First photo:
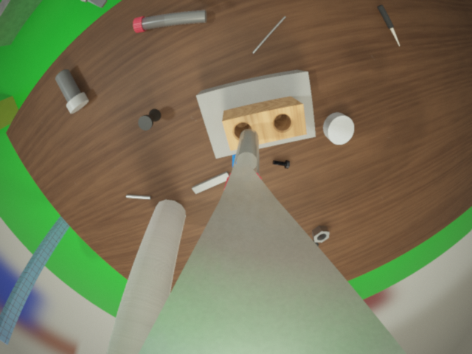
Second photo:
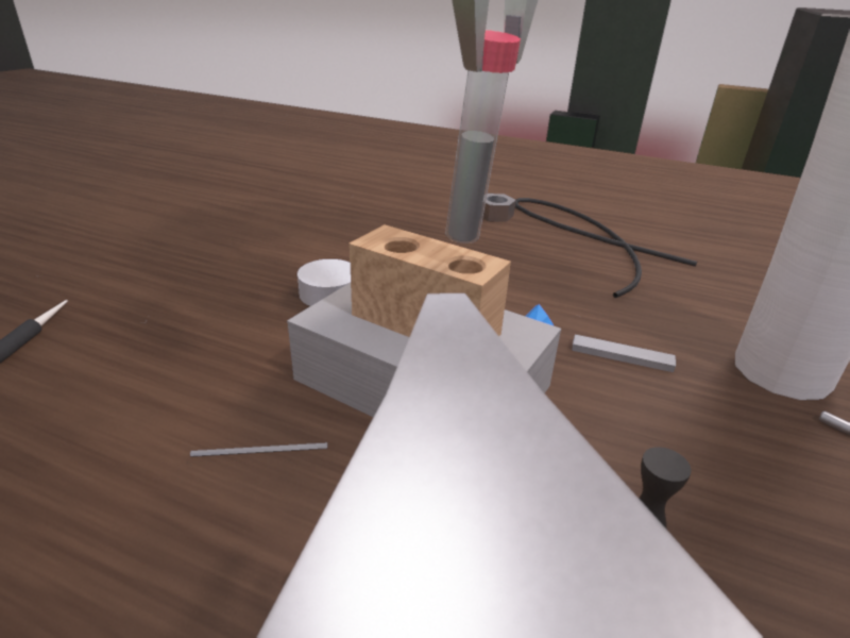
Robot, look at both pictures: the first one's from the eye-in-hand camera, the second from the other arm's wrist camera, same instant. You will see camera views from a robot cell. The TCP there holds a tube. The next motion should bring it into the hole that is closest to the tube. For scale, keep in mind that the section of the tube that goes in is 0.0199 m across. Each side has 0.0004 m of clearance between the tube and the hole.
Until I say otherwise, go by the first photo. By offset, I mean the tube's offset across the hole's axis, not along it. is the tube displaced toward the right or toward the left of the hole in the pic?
toward the right
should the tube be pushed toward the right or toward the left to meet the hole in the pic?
toward the left
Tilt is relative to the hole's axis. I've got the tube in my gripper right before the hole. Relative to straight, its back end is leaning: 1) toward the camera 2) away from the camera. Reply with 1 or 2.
1
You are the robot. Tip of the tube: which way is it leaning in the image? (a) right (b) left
a
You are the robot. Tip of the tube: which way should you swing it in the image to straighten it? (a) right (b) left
b
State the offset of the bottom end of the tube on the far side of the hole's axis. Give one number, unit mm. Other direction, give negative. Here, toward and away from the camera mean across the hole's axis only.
2.3
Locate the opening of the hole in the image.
(243, 131)
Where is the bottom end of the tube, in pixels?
(249, 137)
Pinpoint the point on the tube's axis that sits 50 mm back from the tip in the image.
(247, 157)
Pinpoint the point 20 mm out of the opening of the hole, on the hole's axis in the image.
(244, 137)
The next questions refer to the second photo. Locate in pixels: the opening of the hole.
(465, 264)
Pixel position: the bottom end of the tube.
(462, 236)
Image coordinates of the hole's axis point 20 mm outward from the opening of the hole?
(468, 232)
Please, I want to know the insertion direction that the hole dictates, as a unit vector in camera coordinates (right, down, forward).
[-0.04, 0.85, 0.53]
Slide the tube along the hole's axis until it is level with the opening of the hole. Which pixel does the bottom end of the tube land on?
(460, 260)
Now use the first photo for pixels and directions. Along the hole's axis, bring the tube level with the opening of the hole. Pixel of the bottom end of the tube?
(248, 132)
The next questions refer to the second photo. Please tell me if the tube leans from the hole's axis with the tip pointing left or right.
Left
